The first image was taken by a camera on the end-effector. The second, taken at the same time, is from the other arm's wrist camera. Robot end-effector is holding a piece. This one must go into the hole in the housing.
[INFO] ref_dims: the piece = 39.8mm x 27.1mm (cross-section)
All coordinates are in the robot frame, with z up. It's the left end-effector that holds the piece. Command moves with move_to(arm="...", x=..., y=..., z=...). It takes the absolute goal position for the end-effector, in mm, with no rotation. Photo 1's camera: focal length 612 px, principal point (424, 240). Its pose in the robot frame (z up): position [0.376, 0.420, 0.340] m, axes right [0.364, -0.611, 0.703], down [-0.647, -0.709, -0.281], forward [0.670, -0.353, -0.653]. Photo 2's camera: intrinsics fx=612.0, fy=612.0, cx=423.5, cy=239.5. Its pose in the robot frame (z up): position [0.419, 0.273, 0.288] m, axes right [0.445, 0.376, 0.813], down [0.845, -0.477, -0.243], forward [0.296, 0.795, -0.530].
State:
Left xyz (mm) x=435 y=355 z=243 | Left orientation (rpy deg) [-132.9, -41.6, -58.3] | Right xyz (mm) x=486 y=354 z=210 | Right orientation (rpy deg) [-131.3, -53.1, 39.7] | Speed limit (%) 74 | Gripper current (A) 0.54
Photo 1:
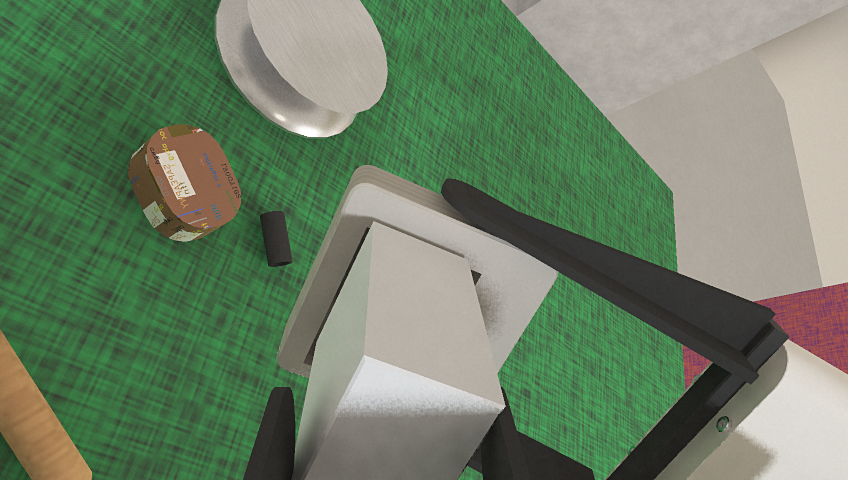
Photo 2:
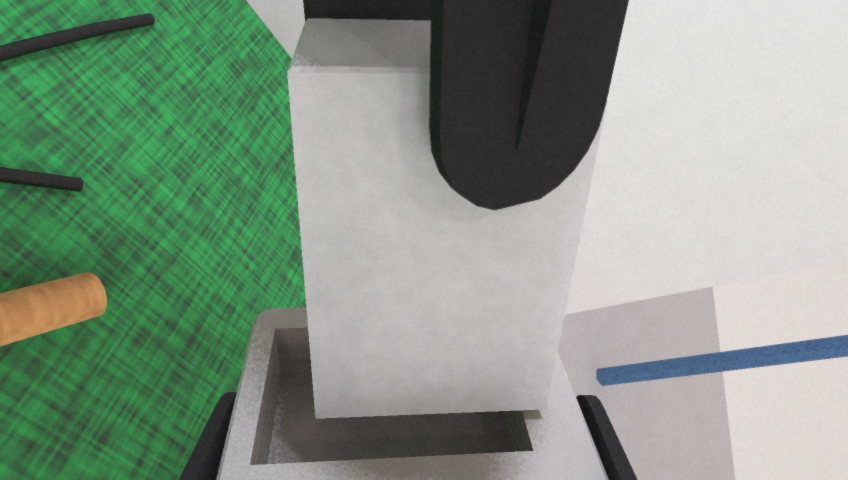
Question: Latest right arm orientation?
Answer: [-131.3, -53.1, 39.7]
